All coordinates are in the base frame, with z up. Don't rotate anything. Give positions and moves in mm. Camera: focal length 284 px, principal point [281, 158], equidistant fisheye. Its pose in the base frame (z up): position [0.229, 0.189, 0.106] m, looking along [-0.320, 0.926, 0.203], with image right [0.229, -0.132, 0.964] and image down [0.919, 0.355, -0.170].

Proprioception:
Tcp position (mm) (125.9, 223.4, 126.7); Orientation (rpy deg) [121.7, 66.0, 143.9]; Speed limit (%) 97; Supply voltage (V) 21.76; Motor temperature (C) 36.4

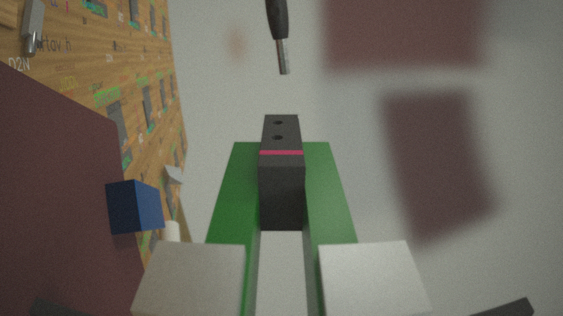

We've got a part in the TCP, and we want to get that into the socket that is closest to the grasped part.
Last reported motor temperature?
36.4 C
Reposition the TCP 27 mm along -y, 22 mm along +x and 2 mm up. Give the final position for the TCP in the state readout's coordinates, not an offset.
(147.9, 196.4, 128.7)
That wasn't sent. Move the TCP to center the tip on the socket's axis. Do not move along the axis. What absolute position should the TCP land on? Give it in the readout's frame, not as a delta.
(125.9, 223.2, 123.5)
